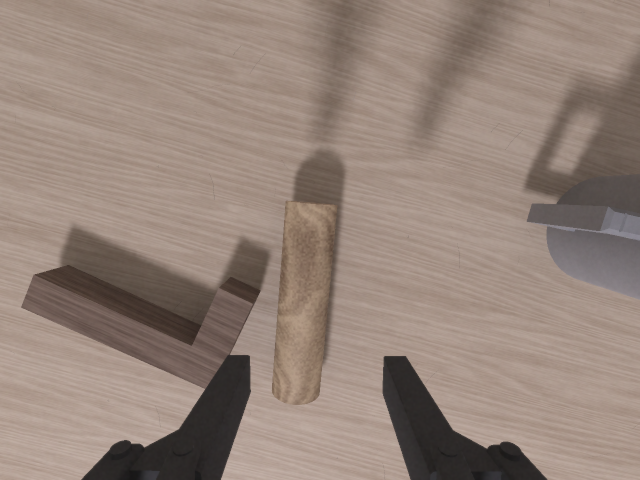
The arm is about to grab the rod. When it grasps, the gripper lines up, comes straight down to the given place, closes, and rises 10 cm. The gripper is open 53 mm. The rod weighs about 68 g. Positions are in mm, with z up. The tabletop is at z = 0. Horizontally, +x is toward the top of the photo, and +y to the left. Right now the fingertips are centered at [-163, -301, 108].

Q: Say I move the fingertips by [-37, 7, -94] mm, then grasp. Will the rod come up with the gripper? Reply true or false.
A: true
